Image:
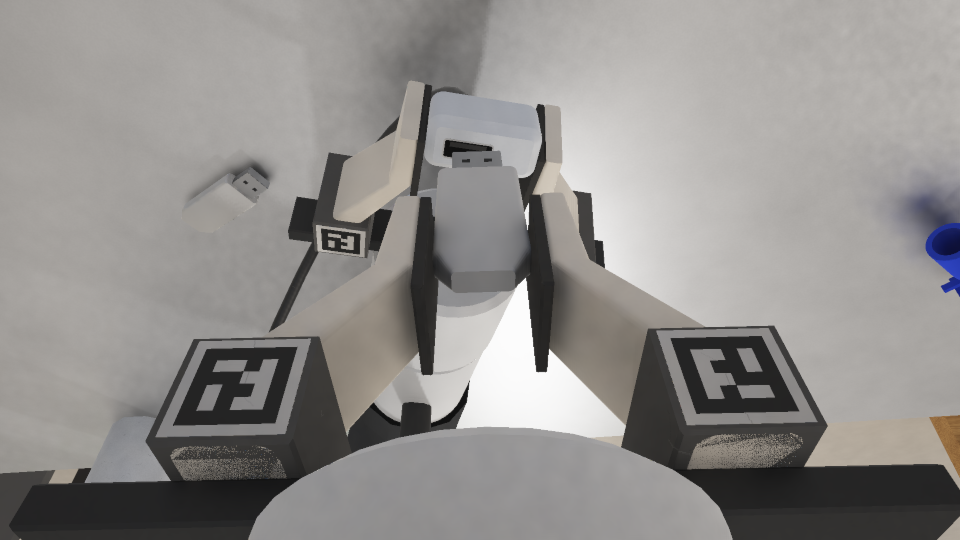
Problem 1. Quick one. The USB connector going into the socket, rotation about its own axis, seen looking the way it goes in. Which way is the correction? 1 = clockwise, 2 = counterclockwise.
1
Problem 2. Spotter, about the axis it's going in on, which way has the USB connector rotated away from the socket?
Counterclockwise
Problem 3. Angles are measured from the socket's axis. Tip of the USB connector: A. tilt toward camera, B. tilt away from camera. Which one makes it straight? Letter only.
A
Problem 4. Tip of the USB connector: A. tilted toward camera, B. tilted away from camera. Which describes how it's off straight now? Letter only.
B
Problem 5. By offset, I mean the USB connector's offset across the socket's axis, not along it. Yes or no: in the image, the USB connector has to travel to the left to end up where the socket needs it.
Yes
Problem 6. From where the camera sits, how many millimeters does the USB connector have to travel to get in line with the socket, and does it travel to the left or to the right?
2.3 mm, to the left
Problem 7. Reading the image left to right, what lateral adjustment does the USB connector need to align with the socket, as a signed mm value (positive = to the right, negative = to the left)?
-2.3 mm
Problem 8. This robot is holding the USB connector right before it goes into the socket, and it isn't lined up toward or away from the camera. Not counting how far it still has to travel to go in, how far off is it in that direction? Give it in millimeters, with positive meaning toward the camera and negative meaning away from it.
+1.8 mm
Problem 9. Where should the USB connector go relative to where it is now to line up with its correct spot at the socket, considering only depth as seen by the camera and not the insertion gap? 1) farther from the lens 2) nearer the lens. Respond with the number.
1
